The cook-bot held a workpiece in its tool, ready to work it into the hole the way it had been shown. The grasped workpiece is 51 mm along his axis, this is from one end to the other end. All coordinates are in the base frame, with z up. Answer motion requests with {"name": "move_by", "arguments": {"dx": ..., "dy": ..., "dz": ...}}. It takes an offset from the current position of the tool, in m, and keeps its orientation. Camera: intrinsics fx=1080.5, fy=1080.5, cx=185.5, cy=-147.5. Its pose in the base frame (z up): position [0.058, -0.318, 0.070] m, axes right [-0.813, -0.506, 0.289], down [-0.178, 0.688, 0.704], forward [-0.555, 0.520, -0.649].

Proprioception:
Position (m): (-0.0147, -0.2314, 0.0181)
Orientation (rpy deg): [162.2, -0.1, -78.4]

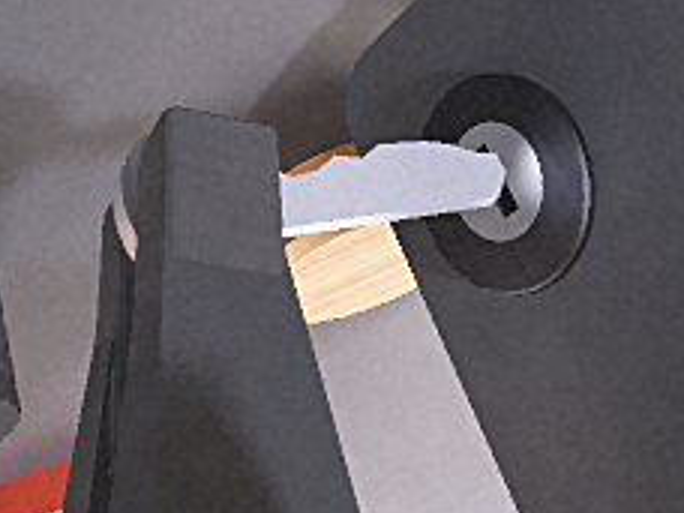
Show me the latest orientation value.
[162.2, -0.1, -78.4]

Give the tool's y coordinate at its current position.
-0.2314

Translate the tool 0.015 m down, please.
{"name": "move_by", "arguments": {"dx": 0.0000, "dy": 0.0000, "dz": -0.0150}}
